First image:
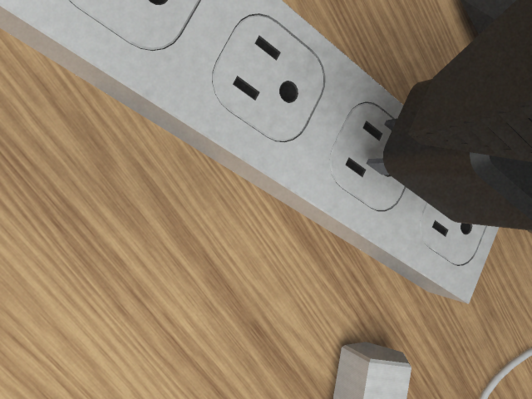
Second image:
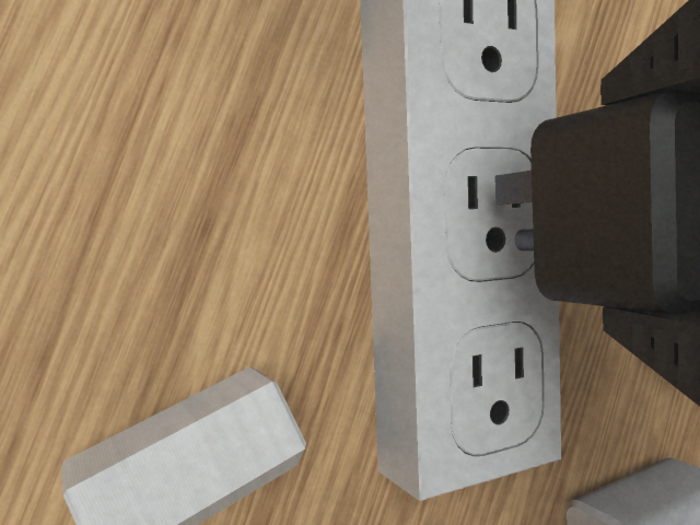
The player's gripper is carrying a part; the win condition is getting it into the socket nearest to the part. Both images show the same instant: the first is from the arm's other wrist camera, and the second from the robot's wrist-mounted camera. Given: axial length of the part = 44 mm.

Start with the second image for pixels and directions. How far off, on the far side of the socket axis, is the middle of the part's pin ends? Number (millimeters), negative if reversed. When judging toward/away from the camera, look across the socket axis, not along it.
0
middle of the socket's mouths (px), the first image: (375, 157)
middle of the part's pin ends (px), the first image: (394, 156)
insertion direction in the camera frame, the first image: [-0.46, -0.05, 0.89]
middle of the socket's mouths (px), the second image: (495, 214)
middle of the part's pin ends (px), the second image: (520, 213)
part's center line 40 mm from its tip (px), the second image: (694, 202)
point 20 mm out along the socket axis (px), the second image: (560, 212)
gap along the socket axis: 8 mm
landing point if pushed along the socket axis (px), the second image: (495, 214)
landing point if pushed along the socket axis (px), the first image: (375, 157)
